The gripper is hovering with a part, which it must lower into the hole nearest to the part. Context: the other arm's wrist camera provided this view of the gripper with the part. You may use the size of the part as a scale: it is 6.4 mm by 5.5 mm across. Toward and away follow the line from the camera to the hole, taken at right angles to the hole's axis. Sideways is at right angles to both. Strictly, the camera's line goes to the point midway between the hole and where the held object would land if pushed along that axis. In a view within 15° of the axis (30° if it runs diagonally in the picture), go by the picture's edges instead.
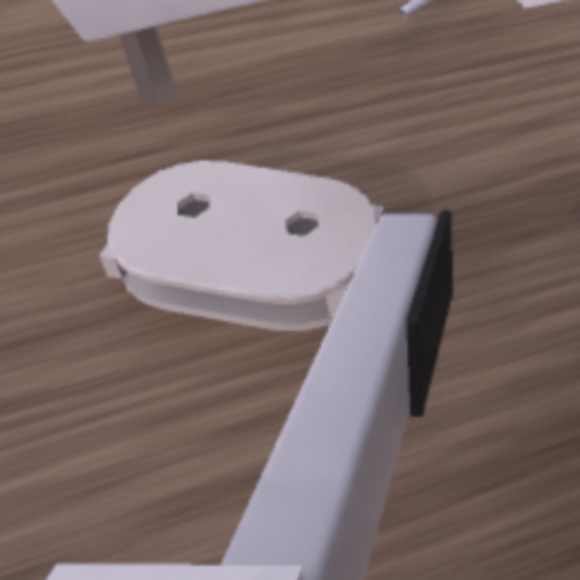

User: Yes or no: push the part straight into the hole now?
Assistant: Yes. It's lined up and straight, so push it straight in.
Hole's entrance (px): (193, 205)
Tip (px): (158, 94)
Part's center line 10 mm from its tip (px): (144, 48)
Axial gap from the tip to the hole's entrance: 28 mm
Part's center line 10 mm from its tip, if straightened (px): (144, 48)
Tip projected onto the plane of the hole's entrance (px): (193, 205)
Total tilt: 0°
